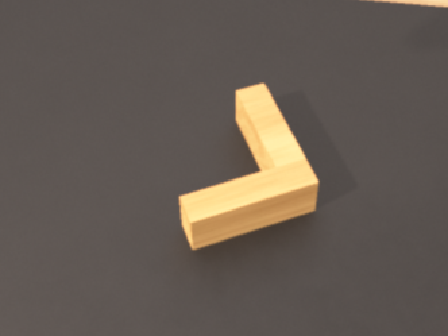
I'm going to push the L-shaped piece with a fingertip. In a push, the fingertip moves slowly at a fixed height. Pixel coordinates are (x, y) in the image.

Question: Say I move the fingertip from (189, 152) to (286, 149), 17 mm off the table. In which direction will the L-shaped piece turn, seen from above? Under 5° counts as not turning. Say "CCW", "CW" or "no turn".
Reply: CW
